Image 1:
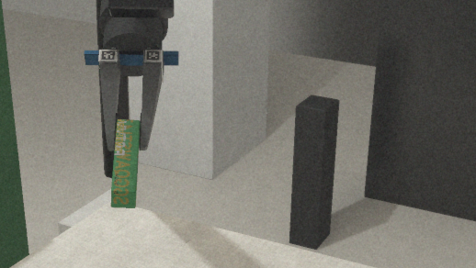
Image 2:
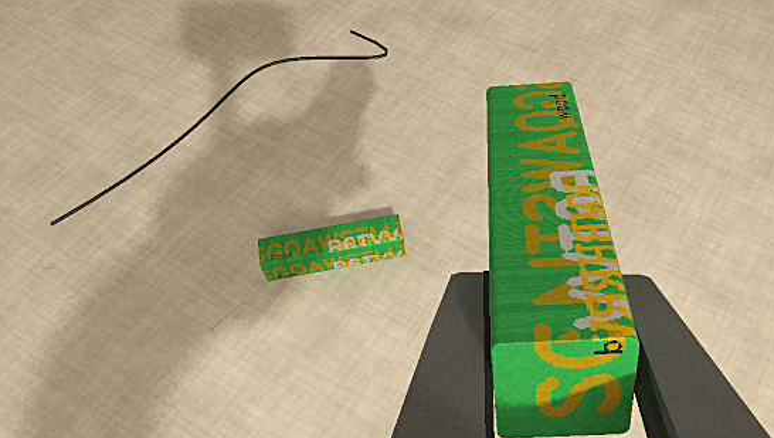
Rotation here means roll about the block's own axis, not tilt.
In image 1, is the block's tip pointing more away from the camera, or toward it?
toward

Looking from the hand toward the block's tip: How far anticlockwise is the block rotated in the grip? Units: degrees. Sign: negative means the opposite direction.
5
